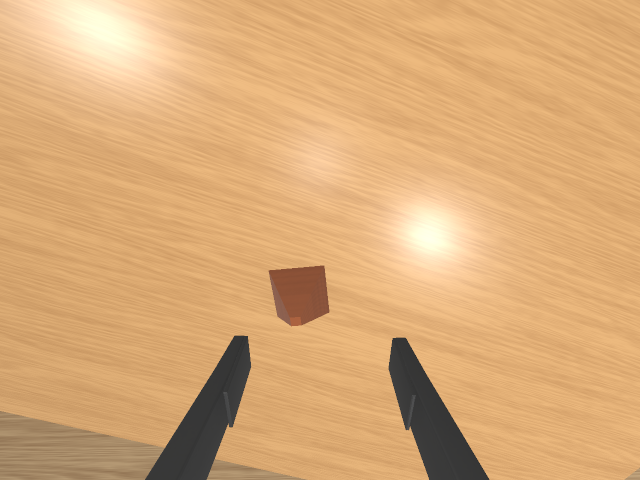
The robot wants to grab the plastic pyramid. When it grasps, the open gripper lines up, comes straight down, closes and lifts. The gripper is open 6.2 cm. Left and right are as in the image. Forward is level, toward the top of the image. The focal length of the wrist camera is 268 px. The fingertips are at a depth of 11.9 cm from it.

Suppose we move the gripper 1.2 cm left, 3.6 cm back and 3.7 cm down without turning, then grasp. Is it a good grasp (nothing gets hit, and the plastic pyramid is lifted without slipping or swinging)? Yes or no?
No
